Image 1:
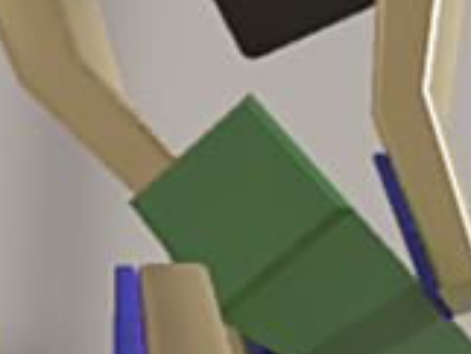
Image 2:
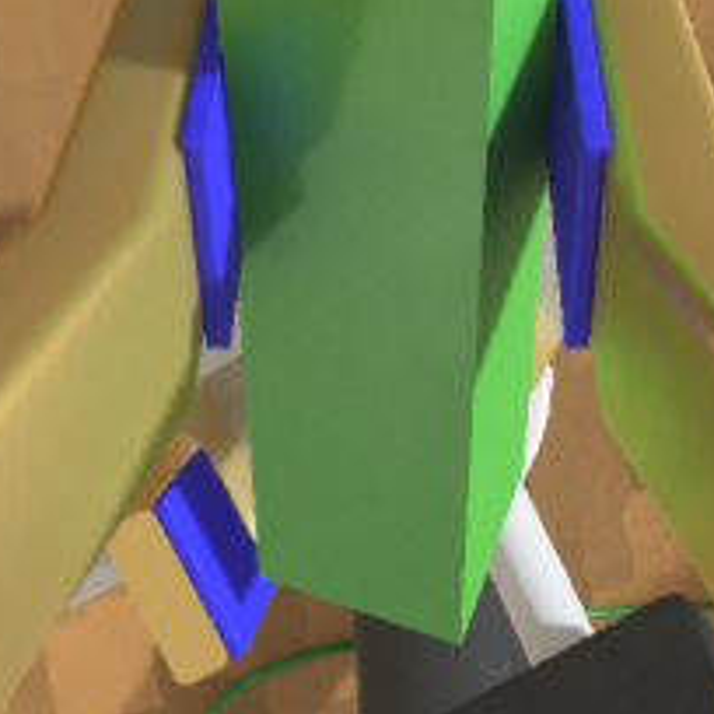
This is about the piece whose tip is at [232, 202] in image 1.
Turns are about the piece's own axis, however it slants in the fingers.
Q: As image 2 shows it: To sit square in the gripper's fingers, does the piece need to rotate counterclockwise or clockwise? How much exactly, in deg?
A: counterclockwise, 19.8 deg
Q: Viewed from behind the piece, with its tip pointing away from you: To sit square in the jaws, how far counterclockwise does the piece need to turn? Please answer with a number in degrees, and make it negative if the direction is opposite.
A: 19.8
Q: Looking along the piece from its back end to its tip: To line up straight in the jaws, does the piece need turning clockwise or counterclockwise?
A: counterclockwise
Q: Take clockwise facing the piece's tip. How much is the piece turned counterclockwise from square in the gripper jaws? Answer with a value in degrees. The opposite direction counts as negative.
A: 19.8
